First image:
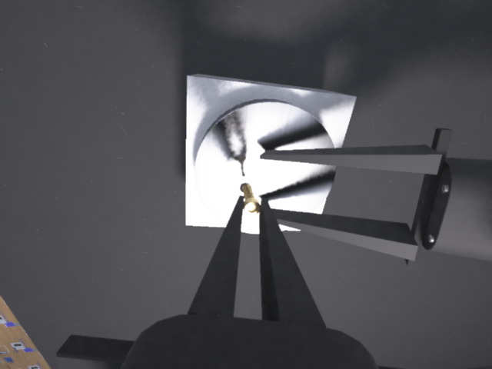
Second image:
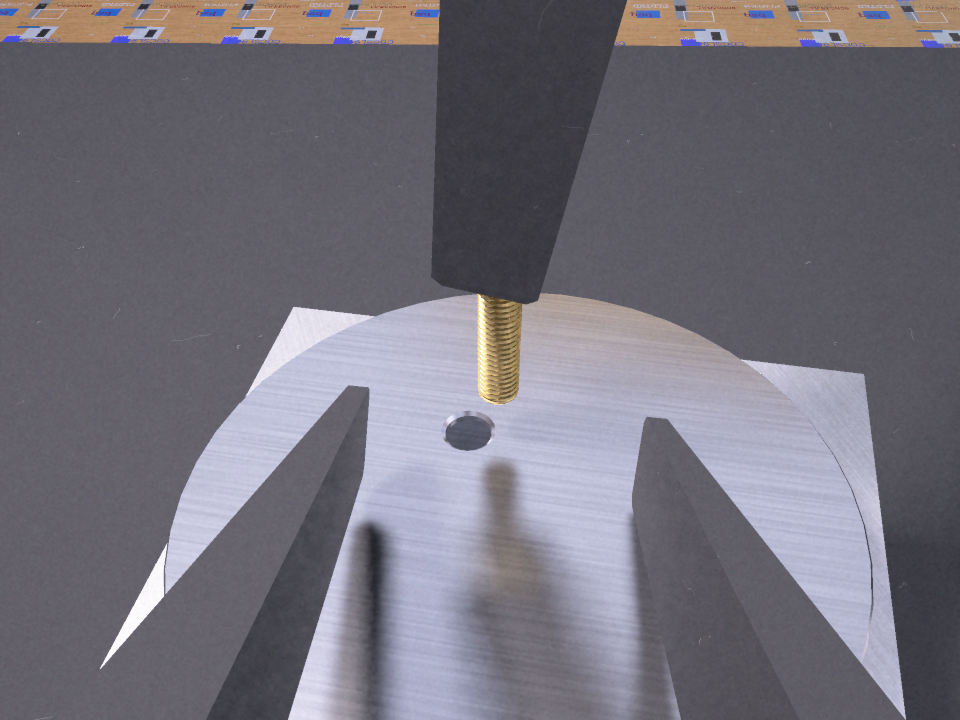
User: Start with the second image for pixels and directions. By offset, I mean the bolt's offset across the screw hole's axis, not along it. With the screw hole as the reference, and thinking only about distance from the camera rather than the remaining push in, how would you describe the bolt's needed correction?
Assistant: Further from the camera

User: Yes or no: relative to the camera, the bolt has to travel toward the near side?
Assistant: No

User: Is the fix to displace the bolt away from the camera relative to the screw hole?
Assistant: Yes

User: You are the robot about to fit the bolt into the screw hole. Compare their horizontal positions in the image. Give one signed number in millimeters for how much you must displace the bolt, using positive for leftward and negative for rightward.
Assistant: +6.1 mm

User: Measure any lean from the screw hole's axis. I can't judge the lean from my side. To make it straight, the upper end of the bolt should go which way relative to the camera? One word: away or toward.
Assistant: away
